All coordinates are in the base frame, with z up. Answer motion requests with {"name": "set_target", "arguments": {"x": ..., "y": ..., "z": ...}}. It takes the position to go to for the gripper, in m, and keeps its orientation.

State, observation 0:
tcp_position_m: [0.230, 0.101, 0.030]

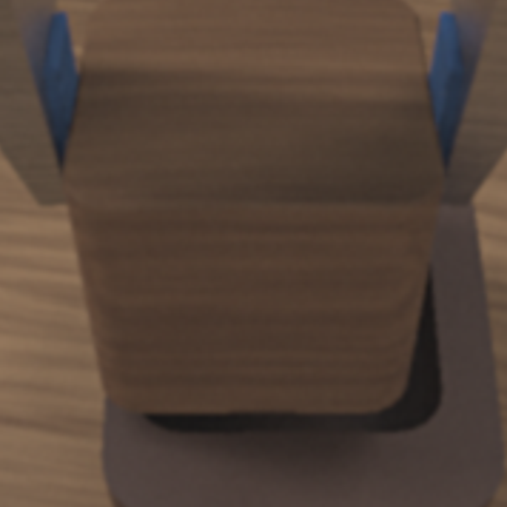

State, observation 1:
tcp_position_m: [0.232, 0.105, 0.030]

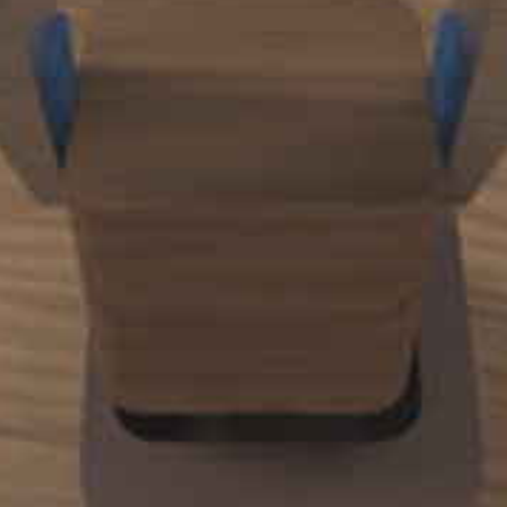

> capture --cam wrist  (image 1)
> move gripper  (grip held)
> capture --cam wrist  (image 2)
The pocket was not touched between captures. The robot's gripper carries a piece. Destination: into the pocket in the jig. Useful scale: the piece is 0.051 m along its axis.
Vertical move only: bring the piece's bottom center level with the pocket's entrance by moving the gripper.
{"name": "set_target", "arguments": {"x": 0.232, "y": 0.105, "z": 0.027}}

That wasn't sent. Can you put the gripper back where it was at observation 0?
{"name": "set_target", "arguments": {"x": 0.230, "y": 0.101, "z": 0.030}}

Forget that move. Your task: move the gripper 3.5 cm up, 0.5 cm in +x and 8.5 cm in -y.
{"name": "set_target", "arguments": {"x": 0.237, "y": 0.020, "z": 0.065}}
